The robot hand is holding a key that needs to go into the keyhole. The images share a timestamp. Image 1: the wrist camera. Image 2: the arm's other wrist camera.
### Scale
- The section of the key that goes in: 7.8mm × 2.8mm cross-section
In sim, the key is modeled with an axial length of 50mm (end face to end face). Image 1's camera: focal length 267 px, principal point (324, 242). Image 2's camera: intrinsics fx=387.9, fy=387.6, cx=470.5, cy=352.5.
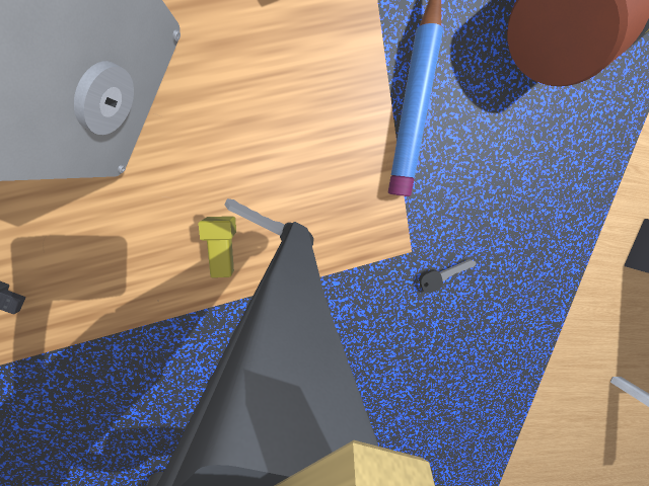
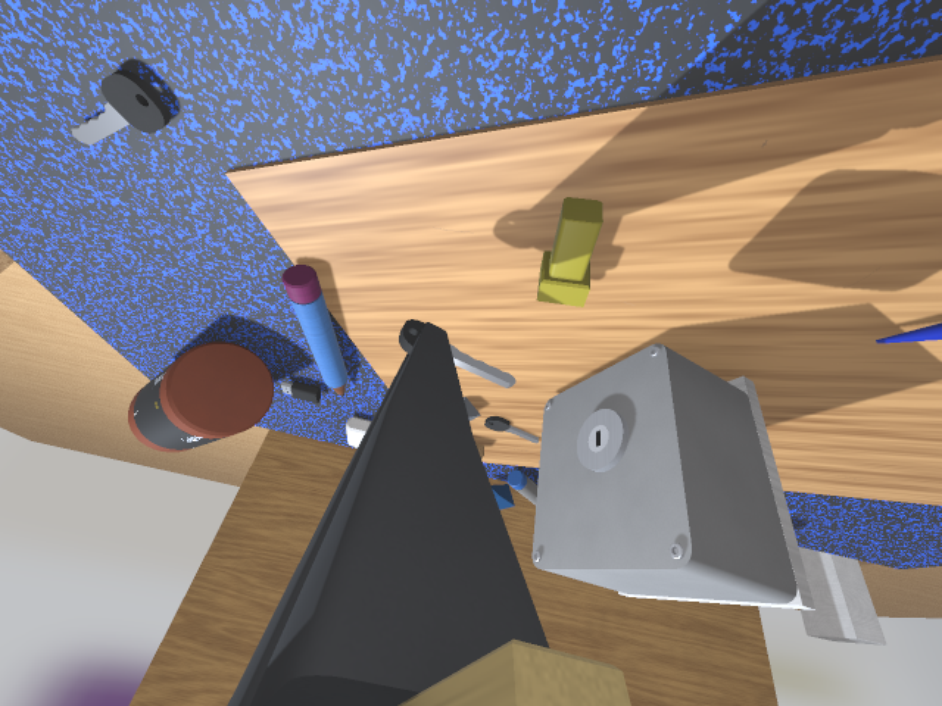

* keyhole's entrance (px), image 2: (598, 438)
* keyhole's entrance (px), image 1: (111, 102)
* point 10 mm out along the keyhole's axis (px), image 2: (582, 431)
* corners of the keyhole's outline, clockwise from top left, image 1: (106, 96), (117, 101), (115, 107), (104, 103)

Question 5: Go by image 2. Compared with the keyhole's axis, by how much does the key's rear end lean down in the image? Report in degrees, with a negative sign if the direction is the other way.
0
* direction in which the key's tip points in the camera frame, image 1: [-0.86, -0.44, -0.26]
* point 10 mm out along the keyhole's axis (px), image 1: (134, 115)

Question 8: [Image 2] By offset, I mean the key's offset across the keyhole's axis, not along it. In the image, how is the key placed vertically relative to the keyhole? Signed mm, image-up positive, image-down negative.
+7.2 mm

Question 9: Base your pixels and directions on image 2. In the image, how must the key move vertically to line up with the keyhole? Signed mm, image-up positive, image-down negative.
-7.2 mm
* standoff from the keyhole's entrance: 61.5 mm
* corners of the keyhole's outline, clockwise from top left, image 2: (596, 431), (600, 430), (600, 445), (596, 447)
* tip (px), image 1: (226, 201)
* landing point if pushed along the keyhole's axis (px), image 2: (624, 433)

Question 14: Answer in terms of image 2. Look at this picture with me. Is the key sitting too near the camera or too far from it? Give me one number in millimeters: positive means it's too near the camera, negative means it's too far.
+14.9 mm

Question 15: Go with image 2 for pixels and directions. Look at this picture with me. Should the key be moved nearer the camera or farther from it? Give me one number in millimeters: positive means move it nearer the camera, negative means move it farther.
-14.9 mm
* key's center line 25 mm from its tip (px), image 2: (460, 358)
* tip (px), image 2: (513, 382)
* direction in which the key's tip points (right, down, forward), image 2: [0.86, 0.40, 0.31]
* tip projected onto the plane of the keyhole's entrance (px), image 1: (95, 135)

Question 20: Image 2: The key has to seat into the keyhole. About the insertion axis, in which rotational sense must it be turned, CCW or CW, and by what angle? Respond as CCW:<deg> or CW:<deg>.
CW:22
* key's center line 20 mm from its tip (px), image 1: (262, 219)

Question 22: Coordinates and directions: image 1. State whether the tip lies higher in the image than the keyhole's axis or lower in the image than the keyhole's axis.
lower

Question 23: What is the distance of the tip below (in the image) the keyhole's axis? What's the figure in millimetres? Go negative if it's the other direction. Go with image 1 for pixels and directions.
16.6
